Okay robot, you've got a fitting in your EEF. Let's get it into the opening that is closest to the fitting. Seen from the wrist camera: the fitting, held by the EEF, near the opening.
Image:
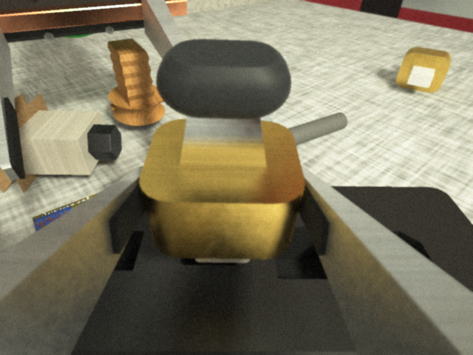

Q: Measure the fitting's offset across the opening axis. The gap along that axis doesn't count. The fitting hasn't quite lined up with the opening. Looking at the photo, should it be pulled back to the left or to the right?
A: It should be pulled back to the left.
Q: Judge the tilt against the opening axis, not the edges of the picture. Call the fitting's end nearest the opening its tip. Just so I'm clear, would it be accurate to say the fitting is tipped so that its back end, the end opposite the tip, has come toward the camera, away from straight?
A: Yes
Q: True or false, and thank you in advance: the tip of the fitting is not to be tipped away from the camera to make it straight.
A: True
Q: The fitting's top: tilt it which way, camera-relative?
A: Away from the camera.
